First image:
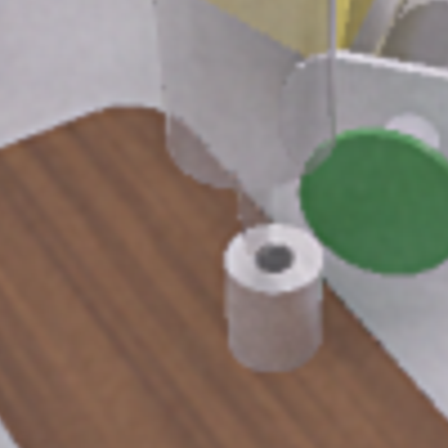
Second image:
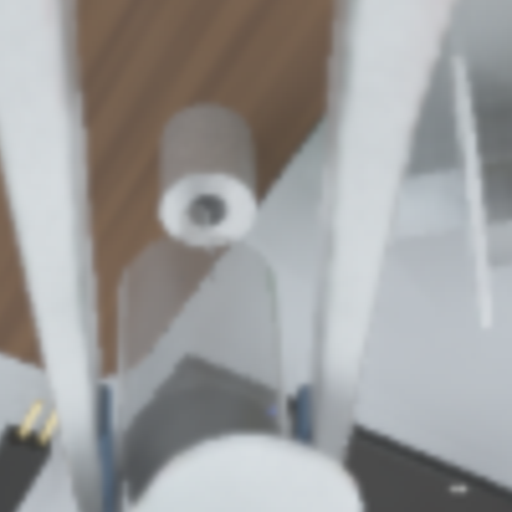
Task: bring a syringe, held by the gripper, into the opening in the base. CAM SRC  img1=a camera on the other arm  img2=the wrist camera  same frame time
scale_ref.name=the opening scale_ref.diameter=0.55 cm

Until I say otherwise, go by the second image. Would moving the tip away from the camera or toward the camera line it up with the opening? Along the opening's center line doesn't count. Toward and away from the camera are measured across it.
Away

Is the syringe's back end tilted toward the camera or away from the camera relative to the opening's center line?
Toward

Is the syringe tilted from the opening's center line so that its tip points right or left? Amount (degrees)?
Left, 1.0°
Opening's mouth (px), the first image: [274, 258]
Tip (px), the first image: [257, 246]
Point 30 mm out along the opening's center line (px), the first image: [275, 52]
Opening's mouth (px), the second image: [208, 210]
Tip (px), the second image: [195, 215]
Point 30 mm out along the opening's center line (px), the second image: [210, 373]
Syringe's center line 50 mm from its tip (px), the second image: [204, 493]
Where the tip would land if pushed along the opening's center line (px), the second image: [195, 202]
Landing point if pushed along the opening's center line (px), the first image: [257, 262]
